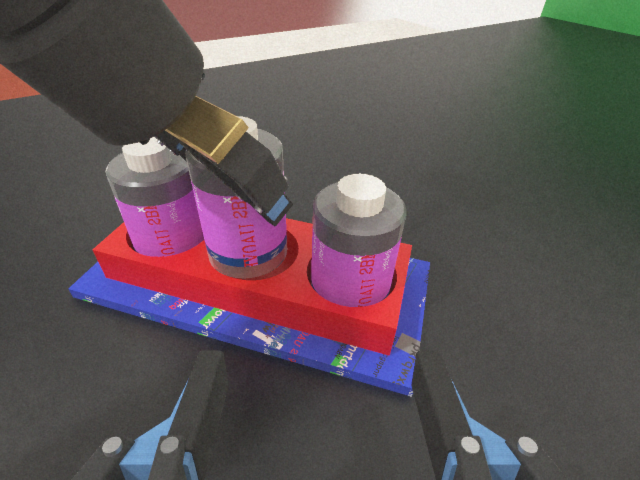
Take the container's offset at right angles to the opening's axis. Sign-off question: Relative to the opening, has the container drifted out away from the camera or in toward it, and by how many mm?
In toward the camera, 3 mm
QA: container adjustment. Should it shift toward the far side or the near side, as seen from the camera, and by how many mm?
Far side, 3 mm
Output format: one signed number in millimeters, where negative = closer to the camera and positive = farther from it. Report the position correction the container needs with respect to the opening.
3
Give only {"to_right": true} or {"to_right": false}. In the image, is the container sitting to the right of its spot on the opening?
{"to_right": false}
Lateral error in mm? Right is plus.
-5 mm
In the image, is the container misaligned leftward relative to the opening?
Yes
